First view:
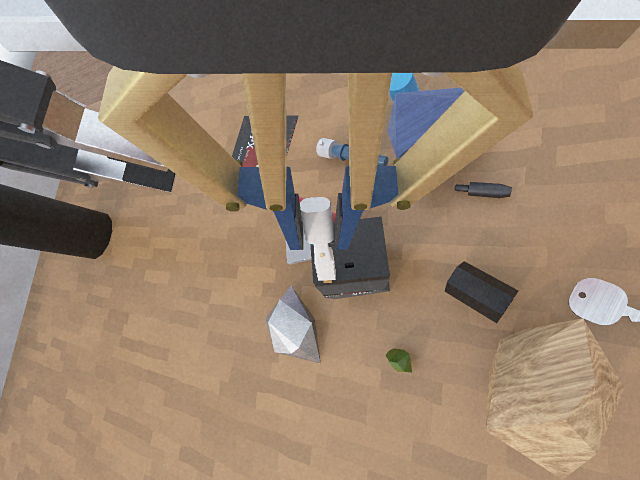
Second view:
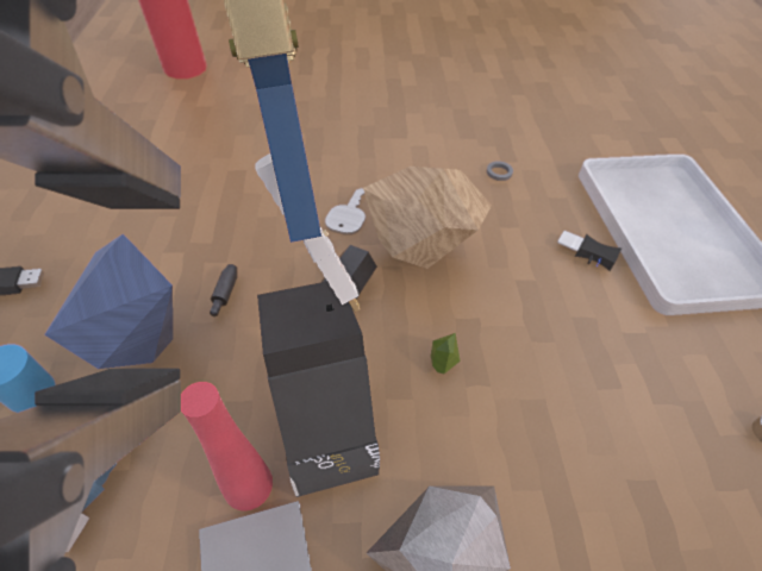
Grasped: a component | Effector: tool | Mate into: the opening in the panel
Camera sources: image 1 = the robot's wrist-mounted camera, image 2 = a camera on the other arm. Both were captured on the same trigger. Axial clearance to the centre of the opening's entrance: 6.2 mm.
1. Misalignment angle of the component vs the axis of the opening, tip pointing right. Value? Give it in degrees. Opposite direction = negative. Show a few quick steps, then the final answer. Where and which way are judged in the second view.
Tip at (356, 307)
50 mm back along its center line: (295, 207)
If it were straight, that would be at (342, 193)
The difference has a component of 48.6 px left
At about 2.73 px/mm, that's 48.6 / 2.73 = 17.8 mm
Its rear end leans asin(17.8 / 50) = 21° that way, so its tip points right
Answer: 21
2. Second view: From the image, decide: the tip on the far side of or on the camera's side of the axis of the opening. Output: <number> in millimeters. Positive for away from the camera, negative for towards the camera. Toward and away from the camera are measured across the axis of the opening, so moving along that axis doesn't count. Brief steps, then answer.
Tip at (356, 307), opening at (329, 307)
Gap along the axis ≈ 6.2 mm
Pushed straight in, it lands at (358, 320)
Its miss has a component of 16.1 px towards the camera
Scale that way ≈ 1.23 px/mm
Offset = 16.1 / 1.23 = 13.1 mm
Answer: -13.1
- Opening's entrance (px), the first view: (349, 265)
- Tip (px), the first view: (327, 281)
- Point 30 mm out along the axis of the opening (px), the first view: (347, 254)
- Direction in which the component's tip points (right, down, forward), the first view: [0.10, 0.59, 0.80]
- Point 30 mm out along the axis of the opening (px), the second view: (320, 246)
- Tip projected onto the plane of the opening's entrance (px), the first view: (328, 282)
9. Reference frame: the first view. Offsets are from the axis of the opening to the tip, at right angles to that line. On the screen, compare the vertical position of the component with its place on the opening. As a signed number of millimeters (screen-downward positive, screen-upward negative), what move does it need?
-11.1 mm
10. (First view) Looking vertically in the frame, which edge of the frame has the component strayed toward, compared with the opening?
The bottom edge
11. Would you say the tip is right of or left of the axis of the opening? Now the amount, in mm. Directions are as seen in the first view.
13.5 mm left
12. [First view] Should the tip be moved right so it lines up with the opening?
Yes
